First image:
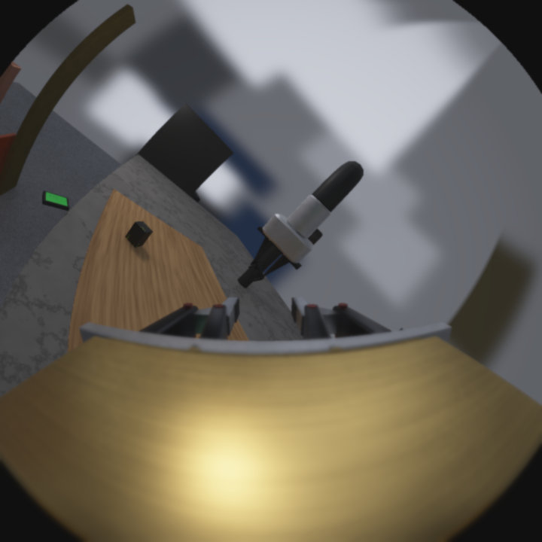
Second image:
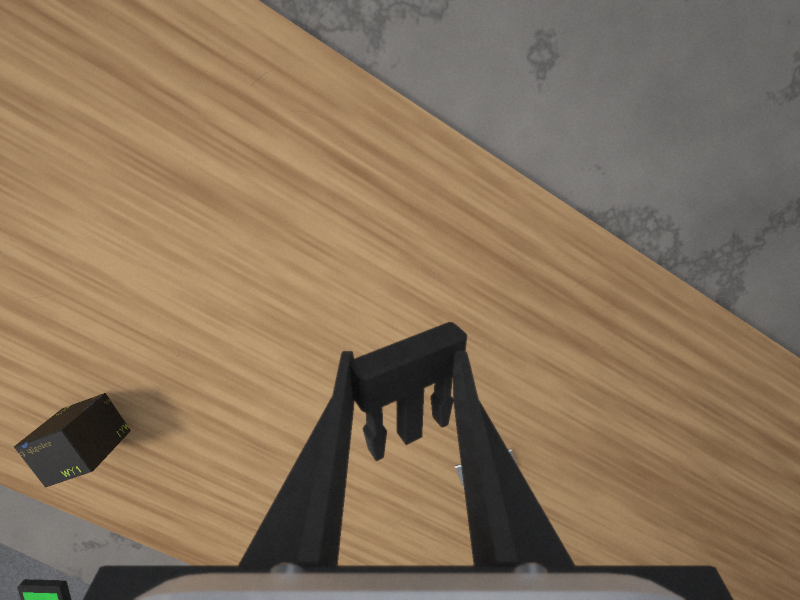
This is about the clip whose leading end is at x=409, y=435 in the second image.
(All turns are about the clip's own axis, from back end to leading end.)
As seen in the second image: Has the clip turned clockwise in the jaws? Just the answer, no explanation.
No
